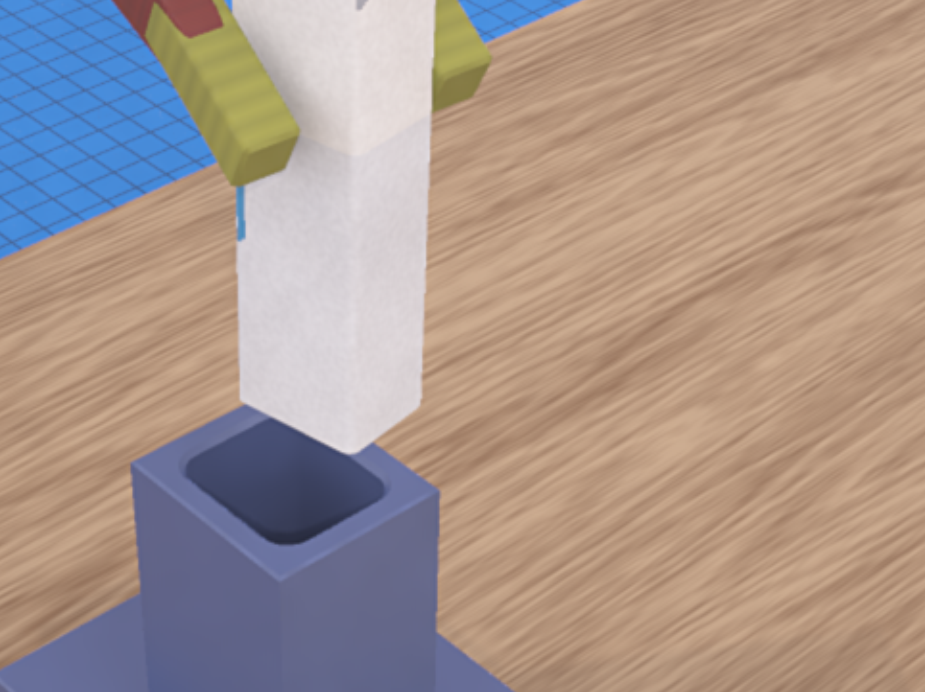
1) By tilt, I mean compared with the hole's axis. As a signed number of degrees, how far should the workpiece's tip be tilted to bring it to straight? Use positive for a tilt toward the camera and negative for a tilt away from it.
-2°
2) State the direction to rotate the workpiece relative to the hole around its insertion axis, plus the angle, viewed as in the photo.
clockwise, 10°
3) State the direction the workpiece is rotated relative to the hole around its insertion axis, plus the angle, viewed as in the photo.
counterclockwise, 10°
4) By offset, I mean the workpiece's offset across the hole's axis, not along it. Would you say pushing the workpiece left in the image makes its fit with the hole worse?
No
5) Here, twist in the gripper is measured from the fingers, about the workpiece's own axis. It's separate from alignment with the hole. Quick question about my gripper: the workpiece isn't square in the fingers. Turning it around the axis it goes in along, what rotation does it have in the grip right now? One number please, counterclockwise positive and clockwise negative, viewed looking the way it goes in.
19°
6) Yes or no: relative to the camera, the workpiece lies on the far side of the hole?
No
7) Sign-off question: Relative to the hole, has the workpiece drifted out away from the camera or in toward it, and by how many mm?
In toward the camera, 9.8 mm
